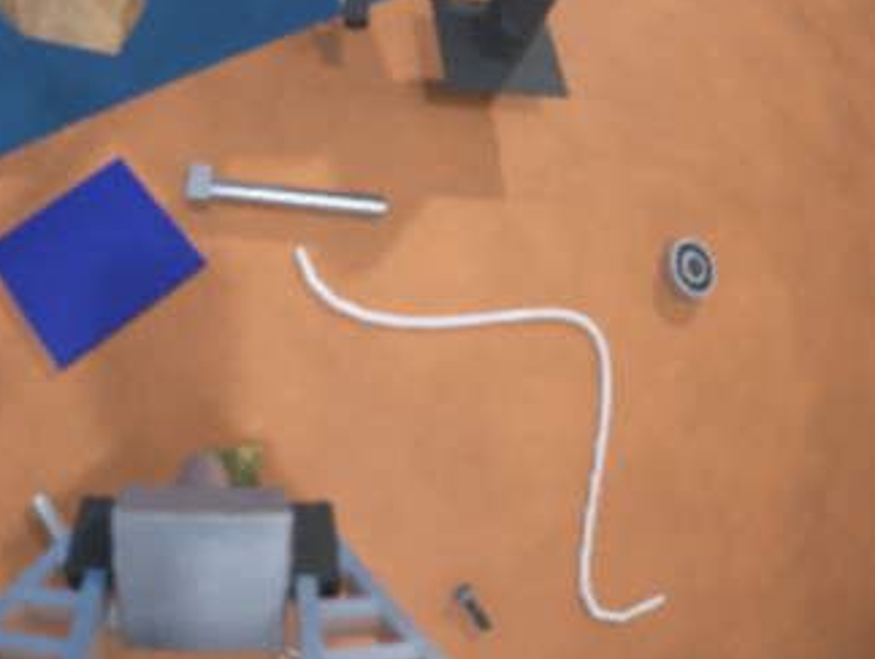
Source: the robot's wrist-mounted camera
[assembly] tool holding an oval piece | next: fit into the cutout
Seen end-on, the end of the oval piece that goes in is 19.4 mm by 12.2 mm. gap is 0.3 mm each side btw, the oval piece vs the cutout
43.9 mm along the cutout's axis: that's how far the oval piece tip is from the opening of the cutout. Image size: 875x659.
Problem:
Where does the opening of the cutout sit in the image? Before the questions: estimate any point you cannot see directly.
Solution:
(232, 486)
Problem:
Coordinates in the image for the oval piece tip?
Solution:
(202, 492)
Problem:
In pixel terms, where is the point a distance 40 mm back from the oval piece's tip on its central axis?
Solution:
(202, 583)
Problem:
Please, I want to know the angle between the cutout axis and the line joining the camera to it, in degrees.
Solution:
2°
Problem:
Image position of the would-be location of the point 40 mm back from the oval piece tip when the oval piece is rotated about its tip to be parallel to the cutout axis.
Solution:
(192, 501)
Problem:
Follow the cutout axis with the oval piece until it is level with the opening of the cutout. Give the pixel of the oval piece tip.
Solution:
(207, 487)
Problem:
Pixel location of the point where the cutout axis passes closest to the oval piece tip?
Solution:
(234, 491)
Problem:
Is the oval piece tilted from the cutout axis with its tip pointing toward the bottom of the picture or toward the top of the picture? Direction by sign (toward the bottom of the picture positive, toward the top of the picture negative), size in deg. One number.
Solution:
-20
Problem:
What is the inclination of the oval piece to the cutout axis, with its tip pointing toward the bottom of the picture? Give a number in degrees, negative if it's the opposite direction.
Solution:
-20
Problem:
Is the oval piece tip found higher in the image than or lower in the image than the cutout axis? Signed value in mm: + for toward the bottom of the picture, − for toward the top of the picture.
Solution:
0.4
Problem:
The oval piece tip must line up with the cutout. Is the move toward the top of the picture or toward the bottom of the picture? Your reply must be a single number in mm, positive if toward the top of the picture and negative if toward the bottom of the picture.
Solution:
0.4
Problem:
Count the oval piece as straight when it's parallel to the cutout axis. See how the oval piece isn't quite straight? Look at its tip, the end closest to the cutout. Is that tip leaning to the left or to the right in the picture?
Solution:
Left
